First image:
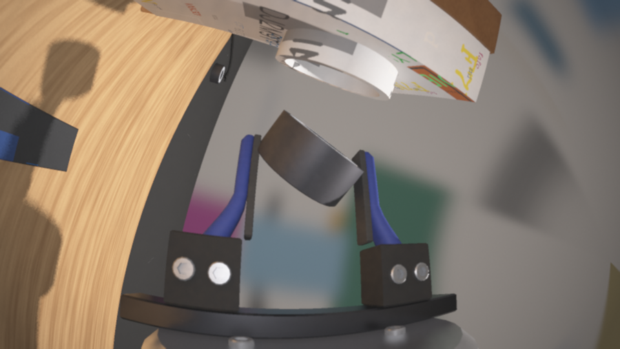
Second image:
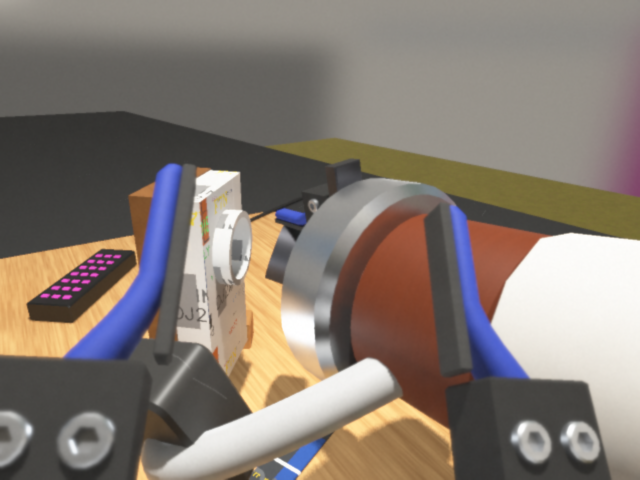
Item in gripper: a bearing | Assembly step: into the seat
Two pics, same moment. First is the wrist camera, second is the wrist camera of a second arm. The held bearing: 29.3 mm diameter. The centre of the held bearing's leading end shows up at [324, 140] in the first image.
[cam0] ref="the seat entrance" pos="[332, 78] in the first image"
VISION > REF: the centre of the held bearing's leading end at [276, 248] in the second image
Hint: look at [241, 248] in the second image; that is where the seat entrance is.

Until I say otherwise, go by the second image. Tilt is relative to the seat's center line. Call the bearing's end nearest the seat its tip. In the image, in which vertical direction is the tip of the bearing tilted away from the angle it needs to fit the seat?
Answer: Up

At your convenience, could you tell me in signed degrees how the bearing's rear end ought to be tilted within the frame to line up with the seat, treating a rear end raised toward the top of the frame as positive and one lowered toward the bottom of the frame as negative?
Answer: +16°

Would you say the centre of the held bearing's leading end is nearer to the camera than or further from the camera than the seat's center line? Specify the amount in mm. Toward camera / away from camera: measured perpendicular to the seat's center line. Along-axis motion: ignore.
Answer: nearer, 5 mm

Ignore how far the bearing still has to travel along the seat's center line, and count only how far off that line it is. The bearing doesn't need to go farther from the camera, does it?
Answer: Yes, it does.

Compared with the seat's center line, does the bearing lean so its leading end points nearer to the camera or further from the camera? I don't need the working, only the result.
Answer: nearer

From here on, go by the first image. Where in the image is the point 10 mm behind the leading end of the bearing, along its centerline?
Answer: [303, 166]

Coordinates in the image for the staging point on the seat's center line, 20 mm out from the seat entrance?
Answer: [309, 139]

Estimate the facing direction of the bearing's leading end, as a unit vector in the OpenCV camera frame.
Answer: [0.61, -0.78, -0.17]

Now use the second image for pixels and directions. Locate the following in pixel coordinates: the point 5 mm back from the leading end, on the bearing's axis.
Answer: [286, 252]

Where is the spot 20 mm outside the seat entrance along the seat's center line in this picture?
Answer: [282, 251]

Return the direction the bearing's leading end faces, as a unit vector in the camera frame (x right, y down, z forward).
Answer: [-0.94, -0.35, -0.02]

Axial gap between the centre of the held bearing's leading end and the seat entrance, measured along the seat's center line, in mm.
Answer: 18 mm

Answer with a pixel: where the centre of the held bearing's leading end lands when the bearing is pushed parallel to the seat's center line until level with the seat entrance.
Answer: [238, 245]

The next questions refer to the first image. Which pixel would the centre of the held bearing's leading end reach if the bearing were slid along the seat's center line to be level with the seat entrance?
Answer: [346, 81]
